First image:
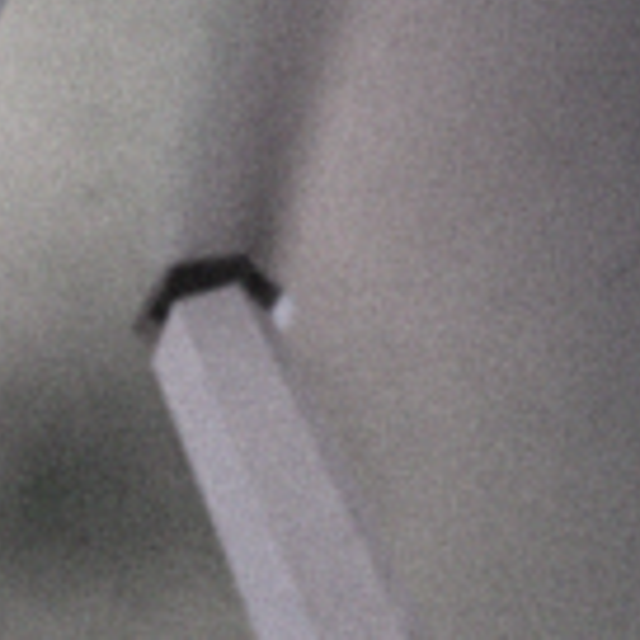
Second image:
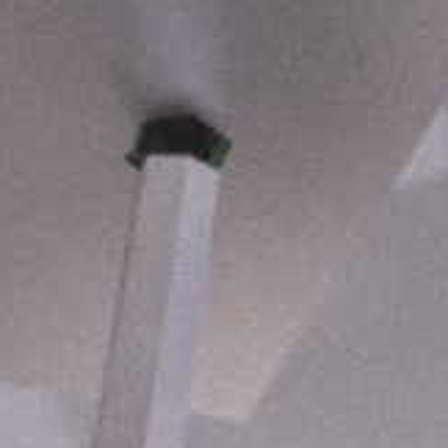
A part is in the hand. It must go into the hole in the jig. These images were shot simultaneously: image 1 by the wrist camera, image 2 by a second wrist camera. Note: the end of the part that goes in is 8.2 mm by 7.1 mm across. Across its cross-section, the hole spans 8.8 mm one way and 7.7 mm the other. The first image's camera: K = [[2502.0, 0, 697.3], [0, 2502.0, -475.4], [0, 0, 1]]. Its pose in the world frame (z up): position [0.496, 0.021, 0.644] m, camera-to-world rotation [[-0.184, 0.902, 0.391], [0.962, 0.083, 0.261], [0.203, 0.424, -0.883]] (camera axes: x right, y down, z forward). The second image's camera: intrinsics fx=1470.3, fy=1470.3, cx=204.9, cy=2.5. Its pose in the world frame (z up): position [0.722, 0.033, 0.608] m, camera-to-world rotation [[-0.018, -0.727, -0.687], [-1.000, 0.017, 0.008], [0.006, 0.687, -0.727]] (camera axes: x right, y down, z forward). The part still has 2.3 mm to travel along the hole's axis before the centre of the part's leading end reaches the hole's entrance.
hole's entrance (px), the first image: [215, 314]
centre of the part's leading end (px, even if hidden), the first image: [213, 338]
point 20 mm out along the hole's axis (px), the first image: [226, 552]
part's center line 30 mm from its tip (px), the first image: [327, 596]
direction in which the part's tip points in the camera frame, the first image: [-0.38, -0.17, 0.91]
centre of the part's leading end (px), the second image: [179, 168]
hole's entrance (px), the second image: [177, 150]
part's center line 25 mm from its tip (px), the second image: [139, 429]
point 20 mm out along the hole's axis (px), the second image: [175, 325]
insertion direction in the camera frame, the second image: [-0.01, -0.69, 0.73]
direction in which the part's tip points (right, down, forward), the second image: [0.13, -0.85, 0.50]
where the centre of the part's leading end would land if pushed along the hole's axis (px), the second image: [179, 150]
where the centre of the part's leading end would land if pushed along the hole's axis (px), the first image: [212, 314]
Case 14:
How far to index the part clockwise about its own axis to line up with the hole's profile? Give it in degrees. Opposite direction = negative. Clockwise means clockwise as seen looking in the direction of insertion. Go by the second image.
2
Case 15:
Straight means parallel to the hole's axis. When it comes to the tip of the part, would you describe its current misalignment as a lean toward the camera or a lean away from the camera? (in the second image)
Toward
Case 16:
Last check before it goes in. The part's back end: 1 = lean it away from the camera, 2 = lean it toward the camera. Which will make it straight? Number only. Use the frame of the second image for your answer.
2
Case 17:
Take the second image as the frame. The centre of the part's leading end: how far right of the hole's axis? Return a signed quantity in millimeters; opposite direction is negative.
0.2
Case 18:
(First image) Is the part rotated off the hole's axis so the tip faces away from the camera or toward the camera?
away
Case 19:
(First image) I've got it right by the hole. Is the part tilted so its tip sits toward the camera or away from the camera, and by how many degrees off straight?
Tip away from the camera, 15°
